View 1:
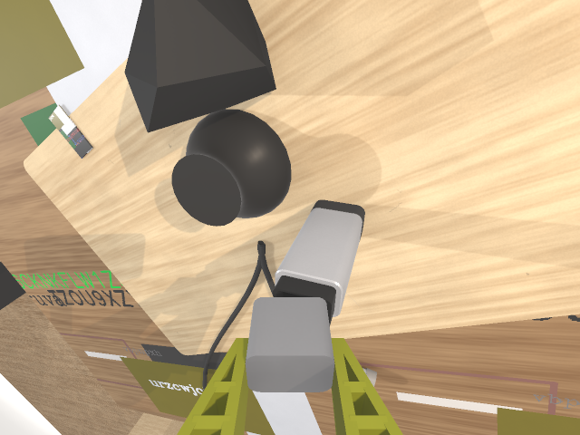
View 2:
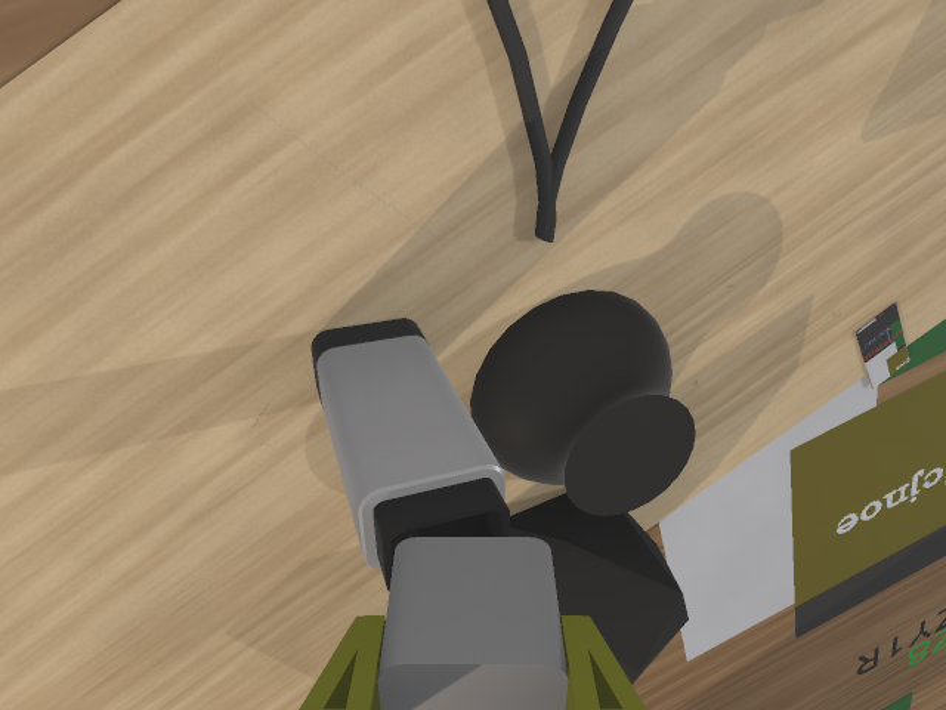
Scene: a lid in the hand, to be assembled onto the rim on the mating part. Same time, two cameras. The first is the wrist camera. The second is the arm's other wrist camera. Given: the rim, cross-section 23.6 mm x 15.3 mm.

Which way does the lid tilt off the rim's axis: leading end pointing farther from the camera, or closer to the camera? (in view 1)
Farther
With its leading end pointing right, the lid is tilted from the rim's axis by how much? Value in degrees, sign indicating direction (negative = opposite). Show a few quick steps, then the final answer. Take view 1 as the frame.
Leading end at (289, 314)
20 mm back along its center line: (289, 362)
If it were straight, that would be at (269, 359)
The difference has a component of 19.5 px right
At about 3.12 px/mm, that's 19.5 / 3.12 = 6.2 mm
Its back end leans asin(6.2 / 20) = 18° that way, so its leading end points left
=> -18
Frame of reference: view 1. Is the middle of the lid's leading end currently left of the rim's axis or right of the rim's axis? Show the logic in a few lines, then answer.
Leading end at (289, 314), rim at (301, 308)
Gap along the axis ≈ 5.6 mm
Pushed straight on, it lands at (294, 304)
Its miss has a component of 7.9 px left
Scale that way ≈ 2.57 px/mm
Offset = 7.9 / 2.57 = 3.1 mm
=> Left
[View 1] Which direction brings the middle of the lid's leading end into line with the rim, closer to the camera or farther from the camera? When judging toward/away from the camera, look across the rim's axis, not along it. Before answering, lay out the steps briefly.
View 1: leading end at (289, 314), rim at (301, 308)
View 2: leading end at (473, 574), rim at (448, 549)
Let g be the gap along the axis, d the offset away from view 1's camera, and s the offset to the right in view 1
s ≈ -3.1 mm
In view 1 it looks 3.7 mm out along the axis: 0.76 g + 0.65 d + 0.01 s = 3.7
In view 2 it looks 5.6 mm out along the axis: 0.75 g - 0.58 d - 0.34 s = 5.6
Solving: g = 5.5 mm, d = -0.7 mm
=> Farther
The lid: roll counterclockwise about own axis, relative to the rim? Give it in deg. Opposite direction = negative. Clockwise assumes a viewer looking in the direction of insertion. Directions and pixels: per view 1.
0
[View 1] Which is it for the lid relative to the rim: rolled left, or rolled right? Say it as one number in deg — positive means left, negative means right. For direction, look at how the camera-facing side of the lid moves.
0
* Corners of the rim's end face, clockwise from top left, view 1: (272, 287), (332, 302), (329, 329), (273, 314)
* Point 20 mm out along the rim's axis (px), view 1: (283, 351)
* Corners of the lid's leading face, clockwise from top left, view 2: (393, 535), (552, 535), (546, 609), (399, 609)
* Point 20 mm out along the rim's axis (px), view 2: (486, 639)
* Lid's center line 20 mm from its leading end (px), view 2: (473, 678)
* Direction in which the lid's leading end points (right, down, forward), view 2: [0.00, -0.51, 0.86]
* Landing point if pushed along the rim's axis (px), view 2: (463, 551)
